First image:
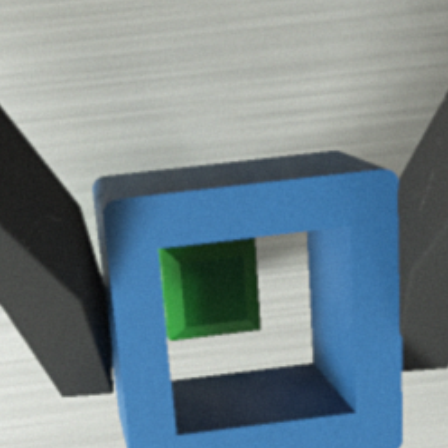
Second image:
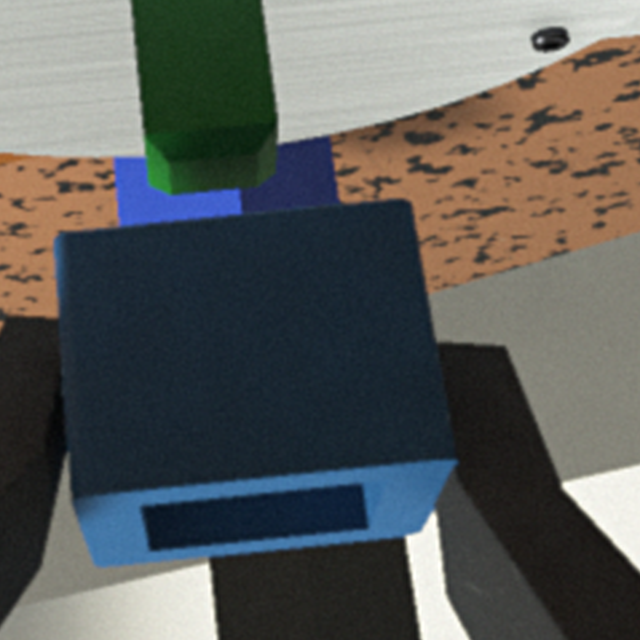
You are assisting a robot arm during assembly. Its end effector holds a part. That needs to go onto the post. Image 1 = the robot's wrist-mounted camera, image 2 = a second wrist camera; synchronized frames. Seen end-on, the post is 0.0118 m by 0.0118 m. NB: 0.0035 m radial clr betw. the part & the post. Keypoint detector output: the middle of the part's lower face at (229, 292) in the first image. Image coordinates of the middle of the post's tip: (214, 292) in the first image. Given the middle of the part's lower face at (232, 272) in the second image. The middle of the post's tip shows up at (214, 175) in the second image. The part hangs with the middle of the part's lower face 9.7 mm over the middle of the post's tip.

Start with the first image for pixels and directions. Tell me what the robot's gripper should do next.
It's lined up and straight, so guide it straight on.
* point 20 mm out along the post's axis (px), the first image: (240, 328)
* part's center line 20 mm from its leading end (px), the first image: (259, 332)
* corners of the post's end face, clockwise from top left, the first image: (179, 263), (243, 256), (247, 320), (185, 327)
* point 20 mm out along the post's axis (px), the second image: (239, 397)
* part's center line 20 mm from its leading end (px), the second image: (260, 510)
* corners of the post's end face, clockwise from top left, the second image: (169, 162), (258, 153), (257, 187), (171, 195)
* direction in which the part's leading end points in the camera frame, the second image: [-0.09, -0.88, 0.47]
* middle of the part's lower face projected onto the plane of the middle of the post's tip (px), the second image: (219, 167)
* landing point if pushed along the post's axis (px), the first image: (217, 277)
